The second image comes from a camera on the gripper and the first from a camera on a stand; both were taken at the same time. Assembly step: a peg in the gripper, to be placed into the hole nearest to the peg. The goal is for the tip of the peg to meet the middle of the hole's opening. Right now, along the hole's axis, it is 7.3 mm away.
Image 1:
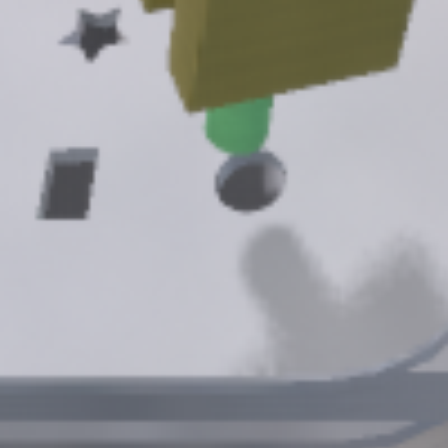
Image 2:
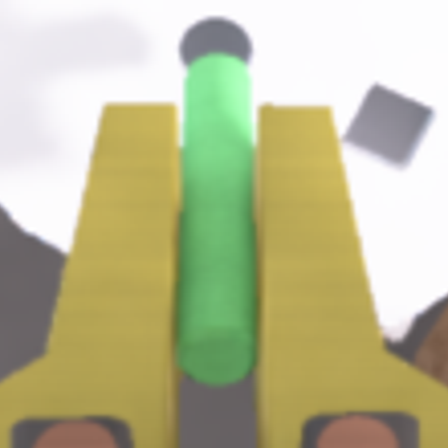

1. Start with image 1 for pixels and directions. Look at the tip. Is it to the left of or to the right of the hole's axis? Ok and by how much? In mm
left, 0.2 mm
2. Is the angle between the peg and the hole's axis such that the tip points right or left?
left
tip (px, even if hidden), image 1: (235, 133)
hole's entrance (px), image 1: (250, 180)
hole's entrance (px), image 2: (215, 52)
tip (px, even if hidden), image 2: (218, 78)
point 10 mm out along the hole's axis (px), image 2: (218, 91)
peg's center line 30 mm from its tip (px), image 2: (217, 324)
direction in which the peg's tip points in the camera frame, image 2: [-0.08, -0.62, 0.78]
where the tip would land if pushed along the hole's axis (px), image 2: (215, 50)
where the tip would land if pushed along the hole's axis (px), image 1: (248, 180)
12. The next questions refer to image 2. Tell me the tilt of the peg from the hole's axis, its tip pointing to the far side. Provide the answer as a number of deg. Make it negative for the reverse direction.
-15
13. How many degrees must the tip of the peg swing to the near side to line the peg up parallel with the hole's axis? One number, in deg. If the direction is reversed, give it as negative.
-15
